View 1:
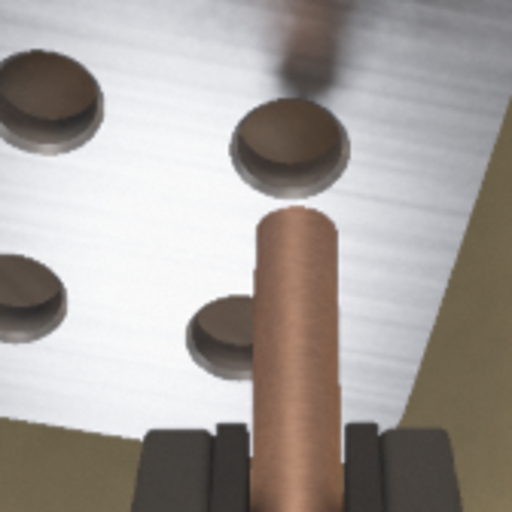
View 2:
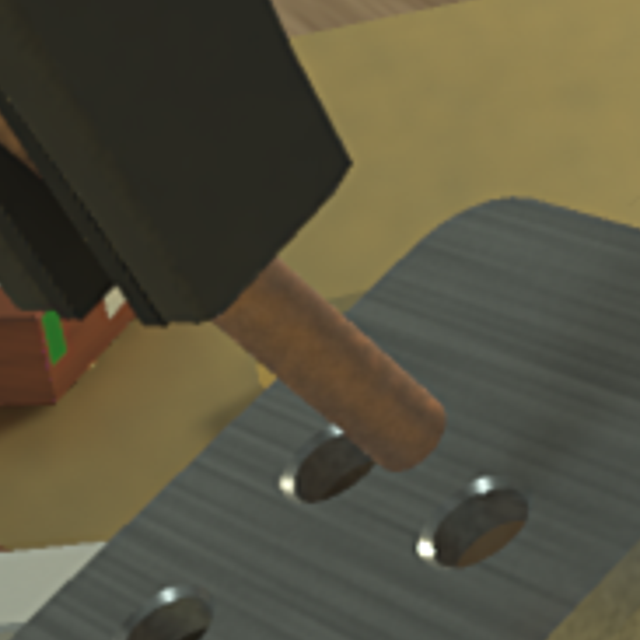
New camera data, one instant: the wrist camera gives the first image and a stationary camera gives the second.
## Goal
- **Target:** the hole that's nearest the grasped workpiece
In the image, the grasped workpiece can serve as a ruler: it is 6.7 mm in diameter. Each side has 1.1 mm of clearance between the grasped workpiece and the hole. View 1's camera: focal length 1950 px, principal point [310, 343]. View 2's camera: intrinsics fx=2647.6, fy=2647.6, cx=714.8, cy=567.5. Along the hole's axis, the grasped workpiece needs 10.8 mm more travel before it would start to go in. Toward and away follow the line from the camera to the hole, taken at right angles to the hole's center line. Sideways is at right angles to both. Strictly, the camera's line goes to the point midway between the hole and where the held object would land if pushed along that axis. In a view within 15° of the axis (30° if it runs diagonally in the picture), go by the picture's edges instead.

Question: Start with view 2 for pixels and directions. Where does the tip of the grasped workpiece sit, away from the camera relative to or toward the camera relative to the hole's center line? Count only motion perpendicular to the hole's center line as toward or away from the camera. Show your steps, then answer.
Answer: View 2: tip at [410, 434], hole at [475, 521]
View 1: tip at [296, 233], hole at [289, 150]
Let g be the gap along the axis, d the offset away from view 2's camera, and s the offset to the right in view 2
s ≈ -0.3 mm
In view 2 it looks 8.4 mm out along the axis: 0.82 g + 0.57 d = 8.4
In view 1 it looks 0.5 mm across the axis (right is positive): -0.85 d + 0.53 s = 0.5
Solving: g = 10.8 mm, d = -0.8 mm
Answer: toward

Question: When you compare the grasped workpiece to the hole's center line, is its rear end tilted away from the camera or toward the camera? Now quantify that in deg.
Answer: toward, 7°

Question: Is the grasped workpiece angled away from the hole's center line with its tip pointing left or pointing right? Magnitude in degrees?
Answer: right, 11°
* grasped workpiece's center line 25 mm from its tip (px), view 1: [296, 497]
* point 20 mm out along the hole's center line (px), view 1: [289, 296]
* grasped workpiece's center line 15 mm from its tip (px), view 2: [290, 329]
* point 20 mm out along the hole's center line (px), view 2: [352, 342]
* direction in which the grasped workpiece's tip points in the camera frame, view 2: [0.51, 0.48, 0.72]
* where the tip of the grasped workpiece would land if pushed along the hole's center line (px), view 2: [475, 529]
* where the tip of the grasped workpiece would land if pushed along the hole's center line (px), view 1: [296, 157]

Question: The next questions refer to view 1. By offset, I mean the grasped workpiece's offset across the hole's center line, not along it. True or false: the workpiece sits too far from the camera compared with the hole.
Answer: True

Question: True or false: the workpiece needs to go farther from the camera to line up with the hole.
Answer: False
